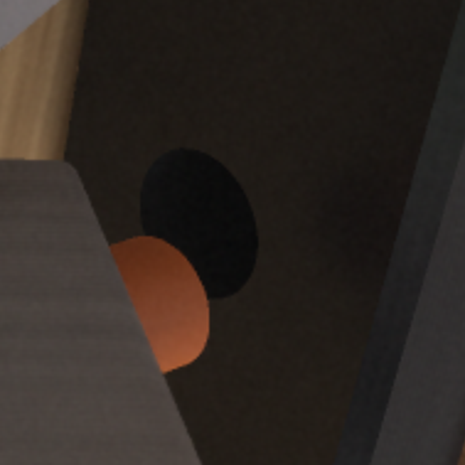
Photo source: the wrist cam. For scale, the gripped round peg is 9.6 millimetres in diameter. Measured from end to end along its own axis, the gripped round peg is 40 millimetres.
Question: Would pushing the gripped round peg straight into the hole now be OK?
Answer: Not yet. Shift the gripped round peg 4.4 mm toward the top of the picture and 5.2 mm away from the viewer. Then guide it straight in.
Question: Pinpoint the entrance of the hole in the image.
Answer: (196, 224)
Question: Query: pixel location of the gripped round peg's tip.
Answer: (158, 301)
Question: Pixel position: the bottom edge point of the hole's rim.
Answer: (225, 297)
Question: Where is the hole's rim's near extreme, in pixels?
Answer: (250, 204)
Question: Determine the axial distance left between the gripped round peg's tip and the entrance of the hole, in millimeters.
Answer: 10.6
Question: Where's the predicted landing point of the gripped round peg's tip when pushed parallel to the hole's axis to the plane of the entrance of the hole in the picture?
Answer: (265, 262)
